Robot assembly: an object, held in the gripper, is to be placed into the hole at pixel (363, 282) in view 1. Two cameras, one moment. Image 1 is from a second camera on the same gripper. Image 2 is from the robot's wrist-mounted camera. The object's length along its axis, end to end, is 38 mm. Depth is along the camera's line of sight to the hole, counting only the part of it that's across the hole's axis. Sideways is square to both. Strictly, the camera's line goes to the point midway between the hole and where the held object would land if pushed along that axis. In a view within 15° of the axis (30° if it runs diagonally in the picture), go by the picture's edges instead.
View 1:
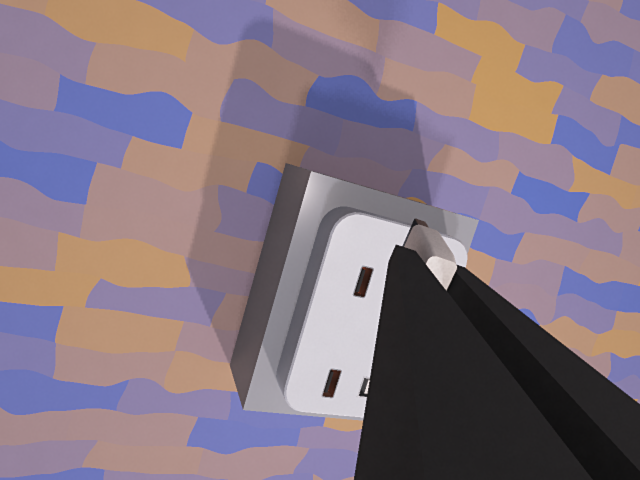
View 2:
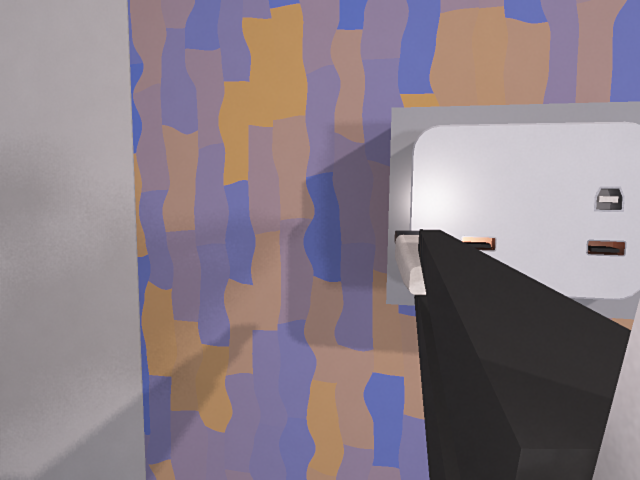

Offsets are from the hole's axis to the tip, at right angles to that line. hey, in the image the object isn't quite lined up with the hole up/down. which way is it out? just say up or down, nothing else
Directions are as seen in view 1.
up
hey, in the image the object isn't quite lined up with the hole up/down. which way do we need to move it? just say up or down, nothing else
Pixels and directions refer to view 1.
down
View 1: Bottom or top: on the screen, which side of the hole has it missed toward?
top
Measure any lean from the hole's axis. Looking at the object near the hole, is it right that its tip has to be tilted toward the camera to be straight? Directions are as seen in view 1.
Yes
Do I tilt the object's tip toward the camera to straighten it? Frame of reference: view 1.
Yes.
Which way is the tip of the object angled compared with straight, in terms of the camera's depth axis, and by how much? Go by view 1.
Away from the camera, 12.4°
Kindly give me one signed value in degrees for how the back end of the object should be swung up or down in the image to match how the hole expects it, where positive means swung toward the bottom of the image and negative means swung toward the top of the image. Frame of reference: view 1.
-15.9°
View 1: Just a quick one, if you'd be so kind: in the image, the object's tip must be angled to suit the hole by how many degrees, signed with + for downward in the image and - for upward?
+15.9°
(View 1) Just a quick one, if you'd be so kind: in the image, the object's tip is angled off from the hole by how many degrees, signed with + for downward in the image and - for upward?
-15.9°
